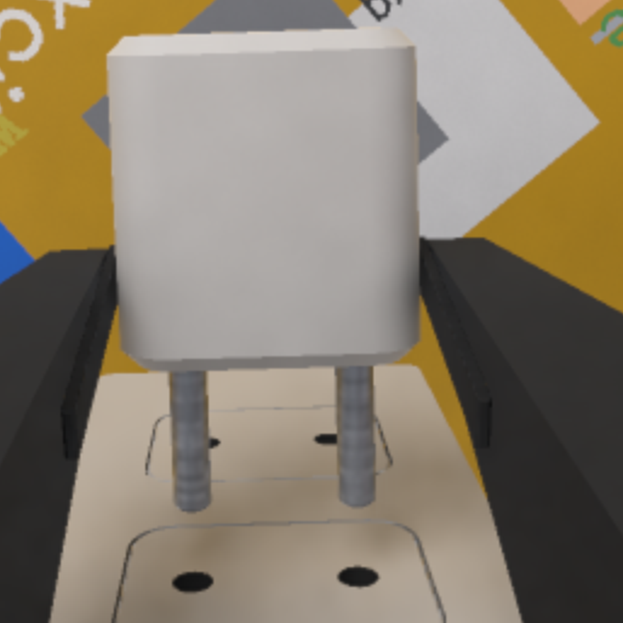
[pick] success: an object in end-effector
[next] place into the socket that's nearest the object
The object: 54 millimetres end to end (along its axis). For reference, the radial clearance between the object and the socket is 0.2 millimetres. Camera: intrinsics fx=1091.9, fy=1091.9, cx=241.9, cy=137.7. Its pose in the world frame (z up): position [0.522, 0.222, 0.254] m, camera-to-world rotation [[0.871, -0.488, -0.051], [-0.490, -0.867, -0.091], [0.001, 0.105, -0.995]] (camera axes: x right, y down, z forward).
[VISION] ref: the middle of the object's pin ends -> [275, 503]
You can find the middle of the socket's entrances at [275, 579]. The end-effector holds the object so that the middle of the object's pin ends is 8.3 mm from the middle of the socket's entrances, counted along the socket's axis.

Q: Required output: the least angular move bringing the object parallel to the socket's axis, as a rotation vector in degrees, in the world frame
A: [0, 0, 0]

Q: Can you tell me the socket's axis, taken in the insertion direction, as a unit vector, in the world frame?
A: [-0.46, -0.89, 0.00]

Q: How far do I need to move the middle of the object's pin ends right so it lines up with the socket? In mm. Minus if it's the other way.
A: 0

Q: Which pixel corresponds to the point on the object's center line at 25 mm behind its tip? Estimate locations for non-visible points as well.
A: [268, 291]

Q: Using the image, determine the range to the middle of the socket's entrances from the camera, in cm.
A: 13.5 cm

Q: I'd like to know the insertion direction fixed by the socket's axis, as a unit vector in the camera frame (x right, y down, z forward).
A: [0.03, 0.99, 0.10]

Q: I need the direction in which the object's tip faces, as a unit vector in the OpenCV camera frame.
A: [0.03, 0.99, 0.10]

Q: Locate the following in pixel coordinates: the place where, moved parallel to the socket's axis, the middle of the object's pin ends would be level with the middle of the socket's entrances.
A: [277, 571]
